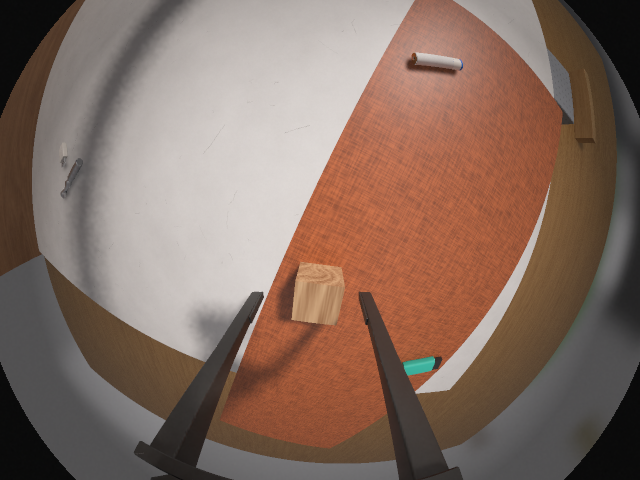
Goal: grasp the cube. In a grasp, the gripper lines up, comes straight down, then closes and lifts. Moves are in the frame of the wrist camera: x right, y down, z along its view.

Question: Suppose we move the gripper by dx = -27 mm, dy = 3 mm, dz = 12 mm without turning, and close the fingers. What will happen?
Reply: A finger hits the cube on the way in.
